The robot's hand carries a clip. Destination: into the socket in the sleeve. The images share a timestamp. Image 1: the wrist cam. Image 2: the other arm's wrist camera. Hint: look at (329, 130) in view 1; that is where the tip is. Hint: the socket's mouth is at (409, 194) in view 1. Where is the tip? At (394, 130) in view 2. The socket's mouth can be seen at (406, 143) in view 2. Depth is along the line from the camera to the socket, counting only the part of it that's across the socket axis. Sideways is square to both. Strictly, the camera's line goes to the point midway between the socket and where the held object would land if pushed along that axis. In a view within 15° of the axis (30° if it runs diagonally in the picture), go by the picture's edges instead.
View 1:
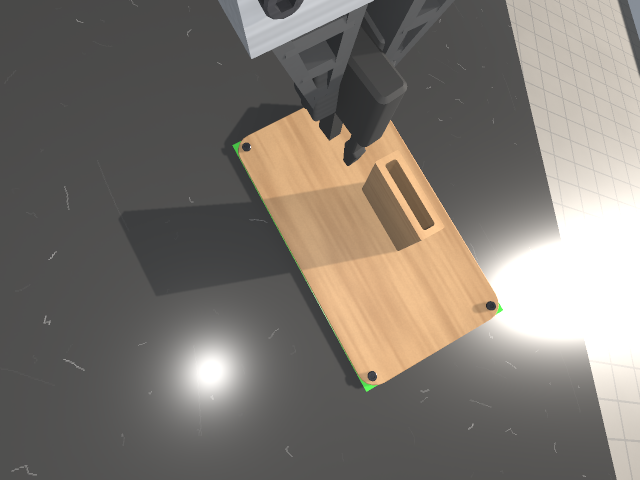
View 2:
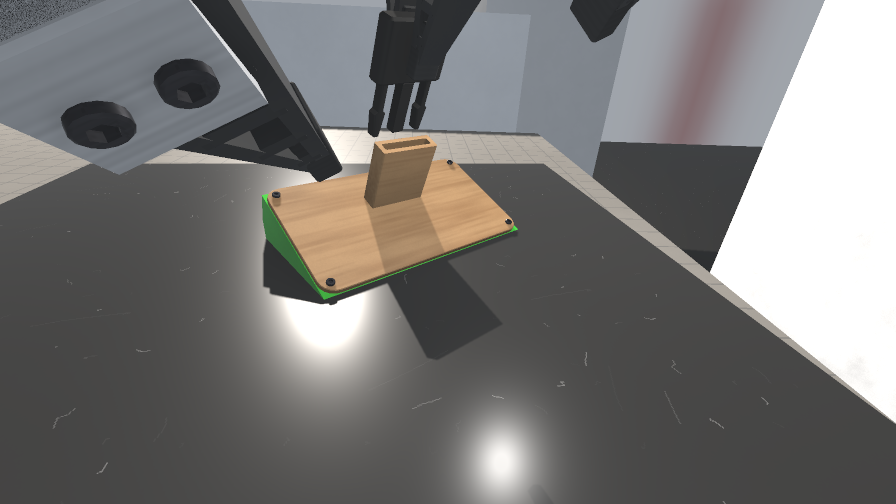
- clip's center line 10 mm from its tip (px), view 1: (332, 116)
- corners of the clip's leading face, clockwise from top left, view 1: (300, 102), (311, 95), (358, 159), (347, 166)
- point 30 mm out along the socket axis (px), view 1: (436, 168)
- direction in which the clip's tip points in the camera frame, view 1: [-0.05, 0.14, 0.99]
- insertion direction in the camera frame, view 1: [-0.03, 0.14, 0.99]
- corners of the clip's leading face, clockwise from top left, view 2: (367, 132), (413, 123), (419, 128), (373, 137)
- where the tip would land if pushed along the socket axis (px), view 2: (383, 176)
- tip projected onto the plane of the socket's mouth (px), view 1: (325, 158)

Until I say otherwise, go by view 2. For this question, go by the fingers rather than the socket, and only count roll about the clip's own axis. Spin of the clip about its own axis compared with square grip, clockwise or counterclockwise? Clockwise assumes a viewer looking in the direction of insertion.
counterclockwise

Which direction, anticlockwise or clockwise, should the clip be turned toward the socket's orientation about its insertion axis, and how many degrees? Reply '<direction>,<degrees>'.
clockwise,6.6

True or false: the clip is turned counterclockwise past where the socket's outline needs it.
True

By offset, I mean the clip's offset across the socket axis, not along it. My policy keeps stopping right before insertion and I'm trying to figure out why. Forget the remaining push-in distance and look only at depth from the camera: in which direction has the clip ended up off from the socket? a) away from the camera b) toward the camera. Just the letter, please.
b

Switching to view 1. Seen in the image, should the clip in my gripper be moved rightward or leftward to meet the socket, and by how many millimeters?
Rightward, 35 mm

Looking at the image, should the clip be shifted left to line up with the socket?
No
